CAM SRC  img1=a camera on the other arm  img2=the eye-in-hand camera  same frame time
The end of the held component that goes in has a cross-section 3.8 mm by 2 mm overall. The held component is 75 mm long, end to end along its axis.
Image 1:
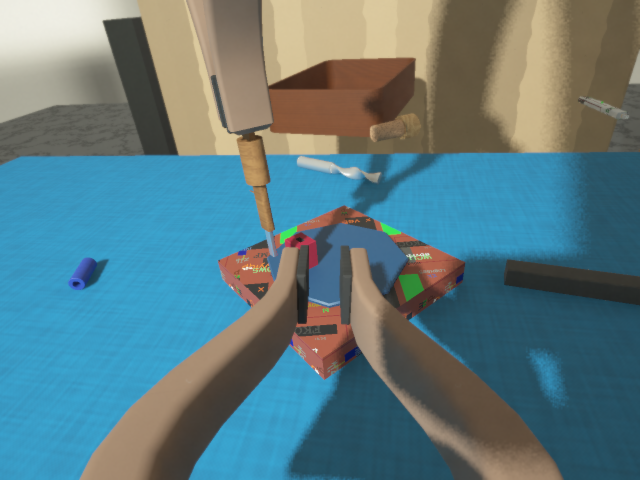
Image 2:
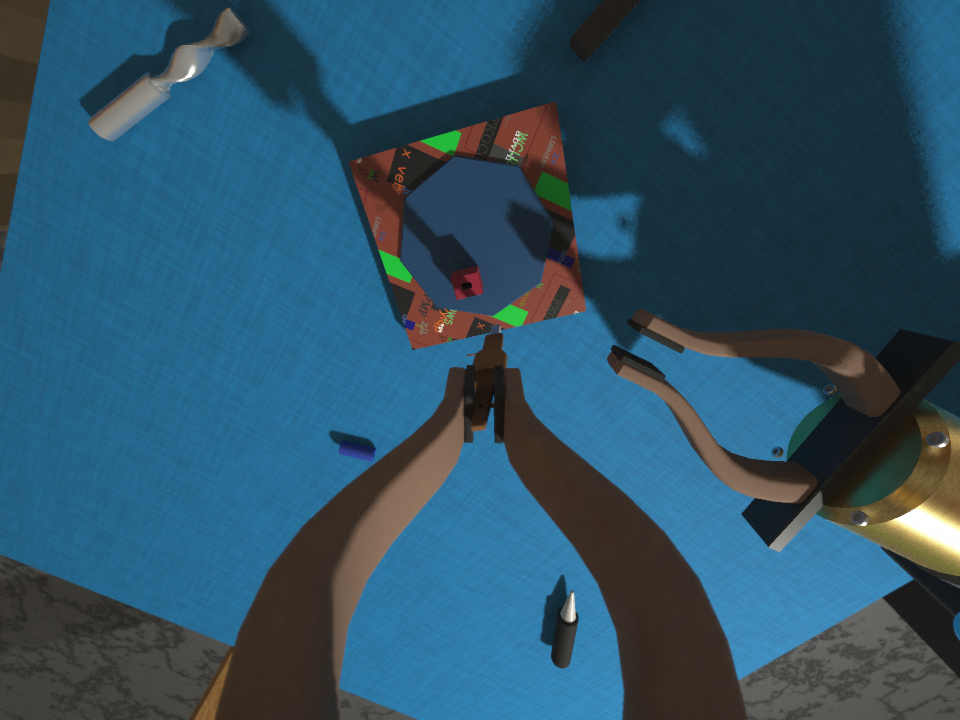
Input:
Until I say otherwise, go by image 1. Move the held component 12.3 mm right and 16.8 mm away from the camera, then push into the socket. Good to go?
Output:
Not yet. Swing the held component's tail end 2 degrees right and 4 degrees toward the camera, pivoting on its leading end. Roll it 2 degrees counterclockwise, as seen from its tail end. Then make that move, and push it straight in.

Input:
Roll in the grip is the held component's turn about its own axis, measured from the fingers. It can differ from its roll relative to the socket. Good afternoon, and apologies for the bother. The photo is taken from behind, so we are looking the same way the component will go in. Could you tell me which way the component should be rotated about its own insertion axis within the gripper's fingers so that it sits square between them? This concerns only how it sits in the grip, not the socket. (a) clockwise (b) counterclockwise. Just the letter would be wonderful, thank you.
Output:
a

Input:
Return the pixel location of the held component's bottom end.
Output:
(273, 254)

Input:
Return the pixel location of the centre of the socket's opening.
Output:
(299, 239)

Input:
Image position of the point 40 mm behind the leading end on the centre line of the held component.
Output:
(254, 162)

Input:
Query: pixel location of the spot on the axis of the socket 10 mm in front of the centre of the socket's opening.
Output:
(297, 220)

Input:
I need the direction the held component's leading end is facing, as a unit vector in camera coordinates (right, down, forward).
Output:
[0.13, 0.87, 0.47]

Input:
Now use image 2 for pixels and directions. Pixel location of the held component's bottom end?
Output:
(496, 326)

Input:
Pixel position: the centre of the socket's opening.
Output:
(466, 285)

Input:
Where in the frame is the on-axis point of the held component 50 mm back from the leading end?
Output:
(486, 382)

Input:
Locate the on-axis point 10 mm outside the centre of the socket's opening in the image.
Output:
(465, 291)

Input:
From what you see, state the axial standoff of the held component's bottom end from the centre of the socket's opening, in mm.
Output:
4.5 mm

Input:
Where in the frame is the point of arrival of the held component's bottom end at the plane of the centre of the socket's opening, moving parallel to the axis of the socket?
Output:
(496, 323)

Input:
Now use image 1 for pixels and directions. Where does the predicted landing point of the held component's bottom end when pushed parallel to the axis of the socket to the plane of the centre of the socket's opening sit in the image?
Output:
(275, 263)

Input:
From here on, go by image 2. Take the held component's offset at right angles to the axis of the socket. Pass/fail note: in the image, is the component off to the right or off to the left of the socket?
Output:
Off to the right

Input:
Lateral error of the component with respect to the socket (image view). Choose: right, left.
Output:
Right
